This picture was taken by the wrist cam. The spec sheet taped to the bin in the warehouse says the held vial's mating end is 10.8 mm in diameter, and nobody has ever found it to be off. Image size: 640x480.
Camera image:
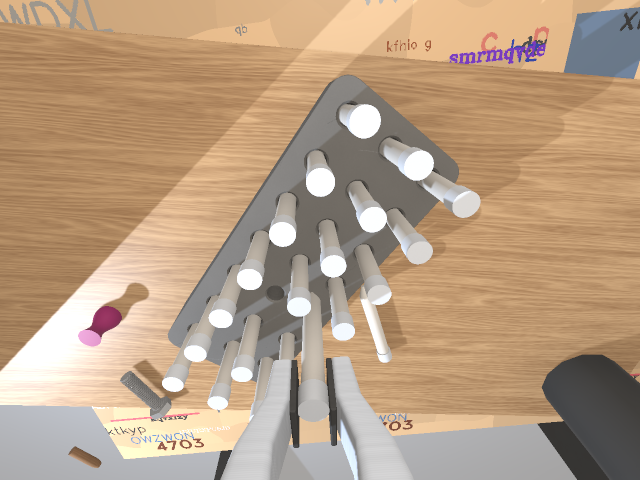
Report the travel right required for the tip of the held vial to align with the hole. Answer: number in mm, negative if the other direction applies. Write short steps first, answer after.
Tip at [311, 293], hole at [275, 294]
Gap along the axis ≈ 14.1 mm
Pushed straight in, it lands at [311, 282]
Its miss has a component of 35.0 px right
Scale that way ≈ 1.42 px/mm
Offset = 35.0 / 1.42 = 24.6 mm
Final answer: -24.6

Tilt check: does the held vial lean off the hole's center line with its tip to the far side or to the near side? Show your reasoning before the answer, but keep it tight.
If it were straight, the held vial would be seen about 35° from end-on
It's seen about 33° from end-on
Its rear end leans 35 - 33 = 2° to the near side, so its tip points to the far side
Final answer: Far side

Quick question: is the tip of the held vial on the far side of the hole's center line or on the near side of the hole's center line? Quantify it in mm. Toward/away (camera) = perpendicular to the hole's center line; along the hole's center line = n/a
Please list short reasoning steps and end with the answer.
Tip at [311, 293], hole at [275, 294]
Gap along the axis ≈ 14.1 mm
Pushed straight in, it lands at [311, 282]
Its miss has a component of 13.8 px to the near side
Scale that way ≈ 1.18 px/mm
Offset = 13.8 / 1.18 = 11.7 mm
Final answer: Near side, 11.7 mm

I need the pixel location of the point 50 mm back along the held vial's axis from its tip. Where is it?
[312, 347]

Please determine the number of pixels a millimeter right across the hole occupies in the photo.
1.4
